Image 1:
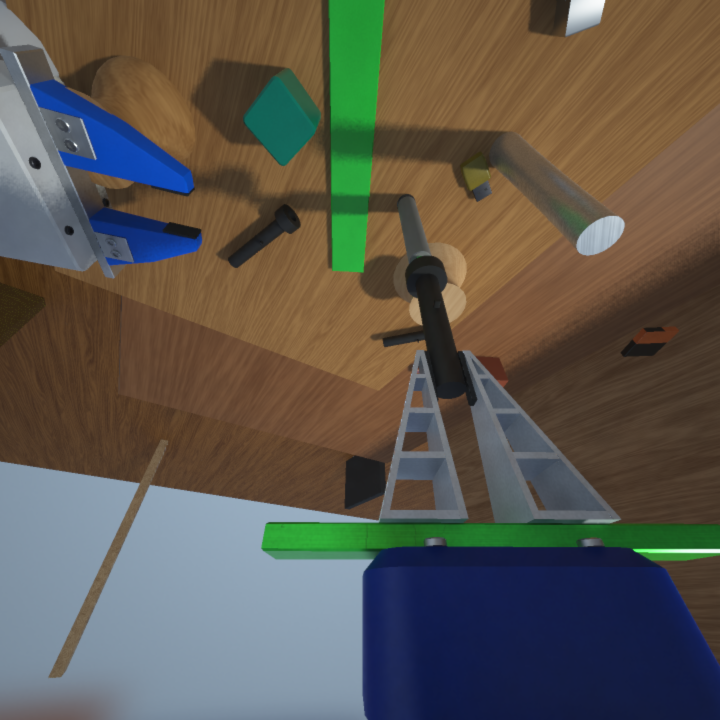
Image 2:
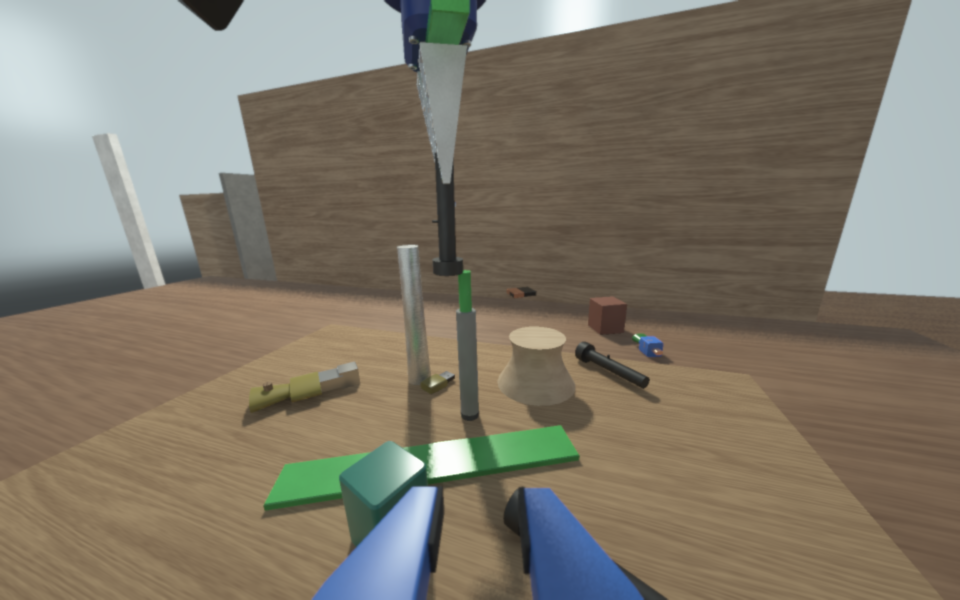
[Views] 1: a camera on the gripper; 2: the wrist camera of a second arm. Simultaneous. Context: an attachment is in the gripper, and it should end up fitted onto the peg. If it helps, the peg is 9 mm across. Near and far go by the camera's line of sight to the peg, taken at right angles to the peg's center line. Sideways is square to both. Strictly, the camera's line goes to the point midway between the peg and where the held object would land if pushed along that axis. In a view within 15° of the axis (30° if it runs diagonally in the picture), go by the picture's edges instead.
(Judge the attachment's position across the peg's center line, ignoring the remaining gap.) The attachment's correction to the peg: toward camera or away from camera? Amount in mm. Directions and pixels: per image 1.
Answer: Away from camera, 12.2 mm.
